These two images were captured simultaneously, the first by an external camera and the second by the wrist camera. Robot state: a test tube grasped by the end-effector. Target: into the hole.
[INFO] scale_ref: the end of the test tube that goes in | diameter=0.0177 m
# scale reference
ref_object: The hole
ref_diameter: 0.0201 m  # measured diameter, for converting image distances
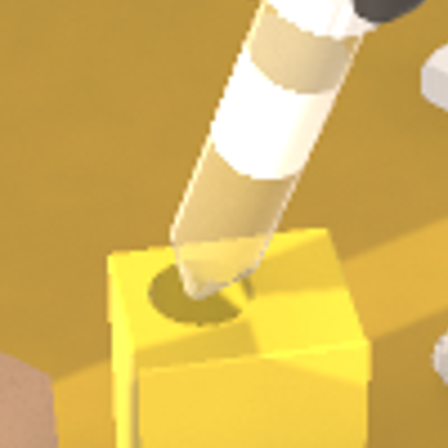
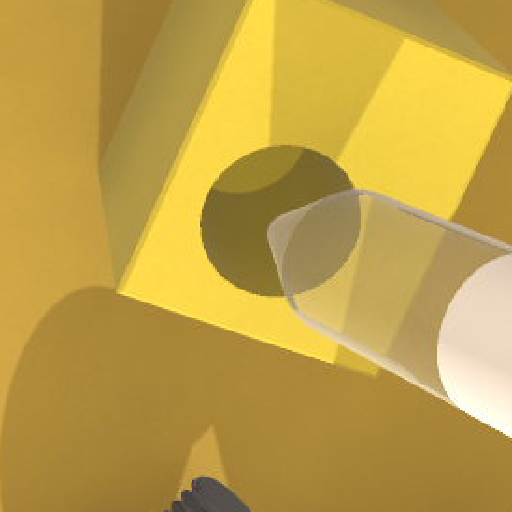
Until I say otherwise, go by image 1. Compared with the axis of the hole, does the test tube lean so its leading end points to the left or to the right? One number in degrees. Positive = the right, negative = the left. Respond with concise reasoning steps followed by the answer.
Leading end at (196, 290)
50 mm back along its center line: (264, 131)
If it were straight, that would be at (192, 75)
The difference has a component of 70.0 px to the right
At about 5.66 px/mm, that's 70.0 / 5.66 = 12.4 mm
Its tail end leans asin(12.4 / 50) = 14° that way, so its leading end points to the left
Answer: -14
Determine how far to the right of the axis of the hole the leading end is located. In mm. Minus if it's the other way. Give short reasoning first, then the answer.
Leading end at (196, 290), hole at (200, 291)
Gap along the axis ≈ 0.9 mm
Pushed straight in, it lands at (196, 293)
Its miss has a component of 4.2 px to the left
Scale that way ≈ 5.23 px/mm
Offset = 4.2 / 5.23 = 0.8 mm
Answer: -0.8
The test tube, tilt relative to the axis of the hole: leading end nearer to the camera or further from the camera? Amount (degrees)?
15° further
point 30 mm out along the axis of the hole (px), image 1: (198, 166)
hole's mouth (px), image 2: (281, 222)
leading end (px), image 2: (283, 231)
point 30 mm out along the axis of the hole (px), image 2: (320, 310)
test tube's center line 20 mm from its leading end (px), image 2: (367, 270)
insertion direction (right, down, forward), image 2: [-0.29, -0.25, 0.92]
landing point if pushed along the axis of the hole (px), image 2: (282, 229)
